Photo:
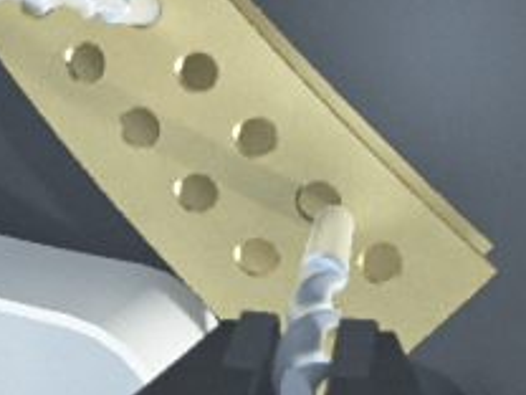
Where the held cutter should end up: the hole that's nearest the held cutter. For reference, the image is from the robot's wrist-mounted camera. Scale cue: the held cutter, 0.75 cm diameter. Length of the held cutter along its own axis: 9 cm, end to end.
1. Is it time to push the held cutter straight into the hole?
Not yet. Tilt the held cutter's tail end 5° left, pivoting on its leading end. Shift the held cutter 3.4 mm left and 3.7 mm up in the image. Then push it straight in.
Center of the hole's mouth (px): (318, 201)
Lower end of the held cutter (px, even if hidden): (334, 221)
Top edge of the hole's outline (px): (318, 182)
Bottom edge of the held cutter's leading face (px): (334, 235)
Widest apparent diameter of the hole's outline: 40 px
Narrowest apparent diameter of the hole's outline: 37 px
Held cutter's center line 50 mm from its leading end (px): (319, 293)
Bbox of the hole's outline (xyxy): [298, 182, 337, 220]
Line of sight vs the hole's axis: 14°
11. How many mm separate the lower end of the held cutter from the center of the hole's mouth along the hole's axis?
Hard to tell when looking along the axis: probably 0 to 18 mm. A look from the side would help.
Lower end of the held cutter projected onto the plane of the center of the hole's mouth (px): (335, 220)
